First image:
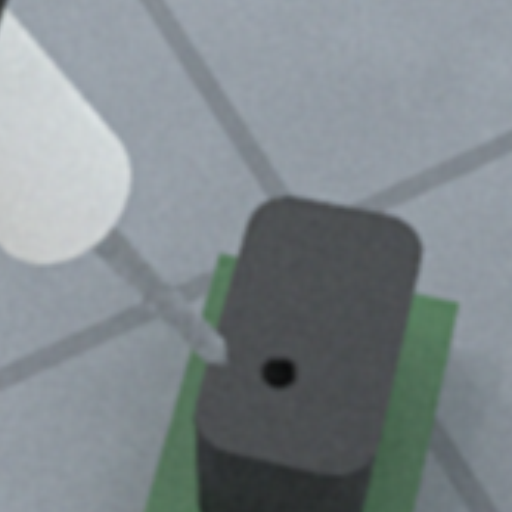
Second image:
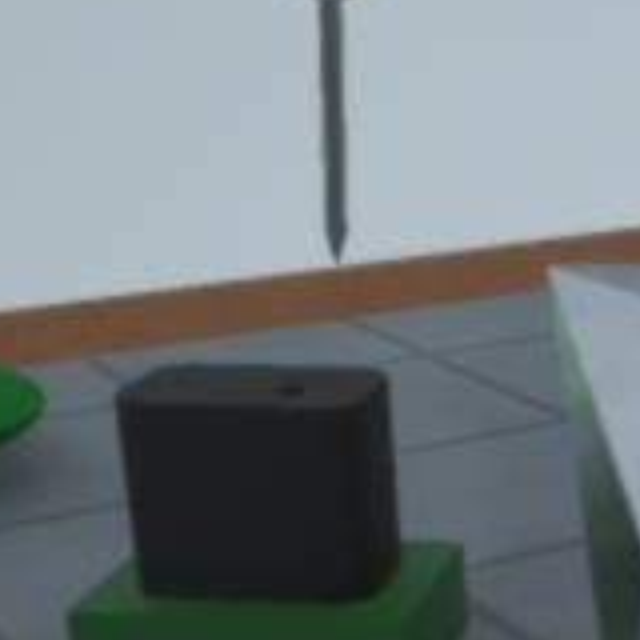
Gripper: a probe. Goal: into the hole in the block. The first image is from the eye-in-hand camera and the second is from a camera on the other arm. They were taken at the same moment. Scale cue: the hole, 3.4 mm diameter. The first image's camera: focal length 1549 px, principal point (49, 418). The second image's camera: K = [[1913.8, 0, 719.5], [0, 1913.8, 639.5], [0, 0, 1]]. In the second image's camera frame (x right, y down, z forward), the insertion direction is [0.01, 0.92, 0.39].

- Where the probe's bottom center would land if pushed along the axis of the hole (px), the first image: (225, 435)
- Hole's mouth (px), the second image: (291, 389)
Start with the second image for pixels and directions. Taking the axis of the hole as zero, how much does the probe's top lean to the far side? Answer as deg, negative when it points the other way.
-20
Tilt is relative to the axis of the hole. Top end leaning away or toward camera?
toward
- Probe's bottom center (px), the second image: (336, 263)
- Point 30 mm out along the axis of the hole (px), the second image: (266, 124)
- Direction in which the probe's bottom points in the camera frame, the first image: [0.44, 0.32, 0.84]
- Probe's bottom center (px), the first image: (226, 363)
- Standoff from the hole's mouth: 16 mm
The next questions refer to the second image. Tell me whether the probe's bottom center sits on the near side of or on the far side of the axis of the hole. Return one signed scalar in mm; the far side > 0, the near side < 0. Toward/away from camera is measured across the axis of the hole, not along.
-6
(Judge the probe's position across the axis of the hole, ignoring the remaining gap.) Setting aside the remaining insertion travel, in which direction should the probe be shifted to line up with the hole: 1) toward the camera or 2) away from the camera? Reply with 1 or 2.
2
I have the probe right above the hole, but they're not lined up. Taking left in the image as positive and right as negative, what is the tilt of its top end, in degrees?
-3°
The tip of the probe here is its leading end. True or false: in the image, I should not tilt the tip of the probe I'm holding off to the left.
True
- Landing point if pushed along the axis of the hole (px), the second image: (348, 399)
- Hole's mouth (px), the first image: (279, 372)
